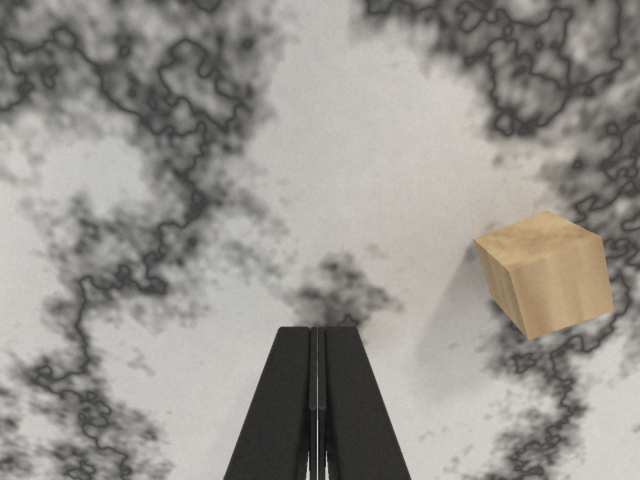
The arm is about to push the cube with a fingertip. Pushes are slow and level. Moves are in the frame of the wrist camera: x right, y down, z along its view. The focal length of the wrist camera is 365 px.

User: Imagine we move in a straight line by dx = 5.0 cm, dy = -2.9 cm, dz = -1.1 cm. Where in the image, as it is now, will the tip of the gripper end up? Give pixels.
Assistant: (510, 262)

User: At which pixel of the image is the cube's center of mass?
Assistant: (538, 271)

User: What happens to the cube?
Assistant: It slides, and turns clockwise by about 25° (seen from above).
